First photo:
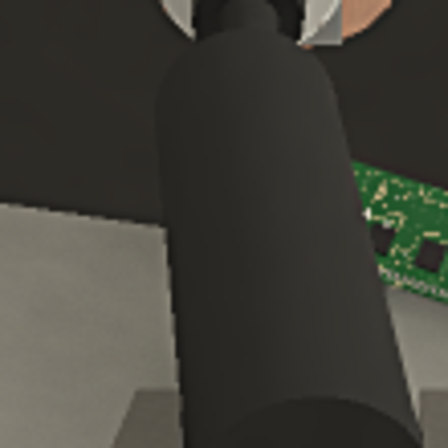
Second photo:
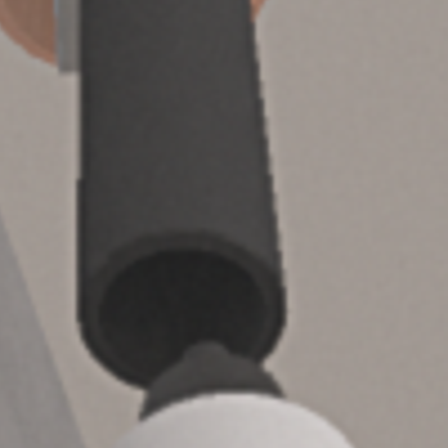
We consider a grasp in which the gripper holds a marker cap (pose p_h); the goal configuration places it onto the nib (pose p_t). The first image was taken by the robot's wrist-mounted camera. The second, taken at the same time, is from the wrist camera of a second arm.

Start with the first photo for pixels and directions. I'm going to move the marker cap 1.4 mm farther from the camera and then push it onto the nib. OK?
Not yet. That move goes the wrong way. Tilt the marker cap's tail end 6° left and 2° farther from the camera, pivoting on its leading end. Shift the marker cap 1.4 mm closer to the camera. Then push it straight on.
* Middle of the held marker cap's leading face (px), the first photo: (244, 109)
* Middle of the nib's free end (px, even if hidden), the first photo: (246, 60)
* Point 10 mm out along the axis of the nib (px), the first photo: (244, 113)
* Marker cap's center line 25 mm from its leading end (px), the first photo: (268, 249)
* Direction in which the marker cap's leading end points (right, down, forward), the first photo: [-0.07, -0.49, 0.87]
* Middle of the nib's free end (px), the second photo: (206, 361)
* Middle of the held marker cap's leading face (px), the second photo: (182, 316)
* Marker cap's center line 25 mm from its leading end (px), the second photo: (172, 145)
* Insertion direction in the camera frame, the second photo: [0.09, 0.49, -0.86]
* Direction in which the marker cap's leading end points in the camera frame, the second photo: [0.06, 0.58, -0.81]
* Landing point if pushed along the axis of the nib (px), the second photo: (188, 363)
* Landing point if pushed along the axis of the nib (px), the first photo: (246, 73)
